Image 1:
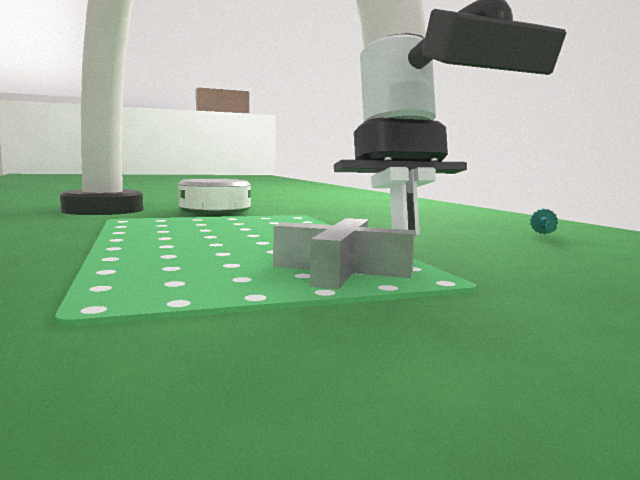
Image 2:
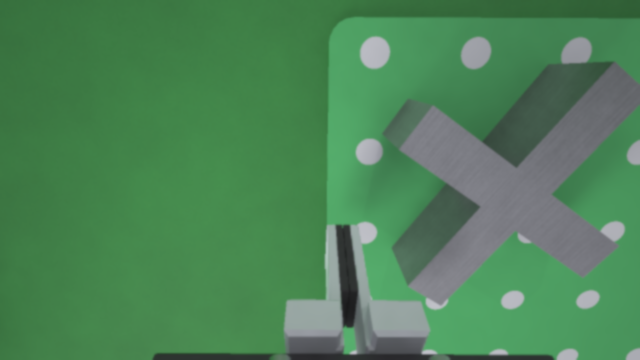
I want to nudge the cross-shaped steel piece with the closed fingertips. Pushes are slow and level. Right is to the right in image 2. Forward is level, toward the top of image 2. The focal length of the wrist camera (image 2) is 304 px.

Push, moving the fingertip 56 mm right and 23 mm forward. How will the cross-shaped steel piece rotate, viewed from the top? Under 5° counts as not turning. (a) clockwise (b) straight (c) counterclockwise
b
